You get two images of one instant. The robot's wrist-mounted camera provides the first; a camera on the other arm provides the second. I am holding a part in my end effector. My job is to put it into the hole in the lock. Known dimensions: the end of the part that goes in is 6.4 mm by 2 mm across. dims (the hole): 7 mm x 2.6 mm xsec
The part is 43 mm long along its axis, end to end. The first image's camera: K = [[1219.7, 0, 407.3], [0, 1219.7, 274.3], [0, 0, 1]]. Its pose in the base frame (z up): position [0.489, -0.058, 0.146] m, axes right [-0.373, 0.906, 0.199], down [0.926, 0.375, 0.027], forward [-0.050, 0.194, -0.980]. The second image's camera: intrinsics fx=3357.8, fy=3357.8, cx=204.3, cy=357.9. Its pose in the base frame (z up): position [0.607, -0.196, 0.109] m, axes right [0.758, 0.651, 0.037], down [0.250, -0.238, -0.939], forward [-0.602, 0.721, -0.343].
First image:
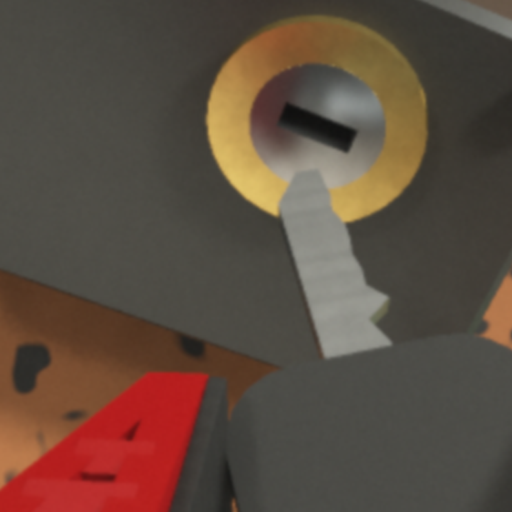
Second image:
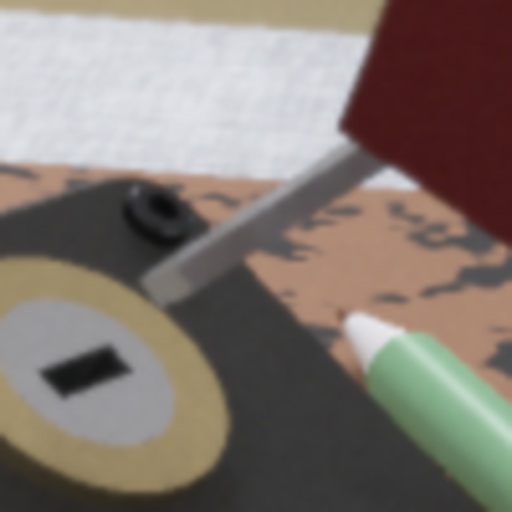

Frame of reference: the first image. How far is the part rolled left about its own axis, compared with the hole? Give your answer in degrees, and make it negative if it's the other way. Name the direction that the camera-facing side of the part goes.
21
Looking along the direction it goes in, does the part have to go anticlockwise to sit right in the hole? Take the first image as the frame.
No
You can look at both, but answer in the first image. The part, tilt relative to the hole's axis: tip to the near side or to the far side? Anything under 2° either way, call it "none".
Near side
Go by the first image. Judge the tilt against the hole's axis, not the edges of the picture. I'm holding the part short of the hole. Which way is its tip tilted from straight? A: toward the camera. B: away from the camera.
A
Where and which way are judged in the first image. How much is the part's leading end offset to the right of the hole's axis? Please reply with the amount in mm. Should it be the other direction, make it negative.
-0.2
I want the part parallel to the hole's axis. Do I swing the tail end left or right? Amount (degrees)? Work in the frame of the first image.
22° left
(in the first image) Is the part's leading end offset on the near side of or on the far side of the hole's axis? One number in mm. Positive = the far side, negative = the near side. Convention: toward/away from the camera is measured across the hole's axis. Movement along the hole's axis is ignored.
0.9
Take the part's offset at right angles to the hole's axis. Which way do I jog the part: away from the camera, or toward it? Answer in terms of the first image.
toward
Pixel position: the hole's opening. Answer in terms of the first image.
[317, 127]
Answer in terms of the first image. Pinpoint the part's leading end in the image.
[306, 177]
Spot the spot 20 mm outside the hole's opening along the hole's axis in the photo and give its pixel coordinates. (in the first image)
[298, 234]
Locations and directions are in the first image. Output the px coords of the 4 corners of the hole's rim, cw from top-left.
[286, 101], [358, 130], [348, 153], [276, 125]
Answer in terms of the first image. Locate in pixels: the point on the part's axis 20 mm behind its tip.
[370, 374]
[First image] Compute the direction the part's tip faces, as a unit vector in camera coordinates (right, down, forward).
[-0.29, -0.79, 0.54]
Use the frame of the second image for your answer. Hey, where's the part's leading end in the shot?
[152, 291]
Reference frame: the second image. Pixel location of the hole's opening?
[85, 371]
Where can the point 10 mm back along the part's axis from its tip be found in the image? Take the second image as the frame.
[285, 205]
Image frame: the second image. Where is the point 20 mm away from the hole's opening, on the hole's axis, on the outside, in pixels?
[225, 145]
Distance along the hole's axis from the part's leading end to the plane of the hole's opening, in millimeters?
8.4 mm
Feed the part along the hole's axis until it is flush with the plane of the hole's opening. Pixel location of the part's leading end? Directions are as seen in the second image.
[95, 382]
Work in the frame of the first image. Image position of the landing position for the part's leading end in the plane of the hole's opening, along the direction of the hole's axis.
[313, 137]
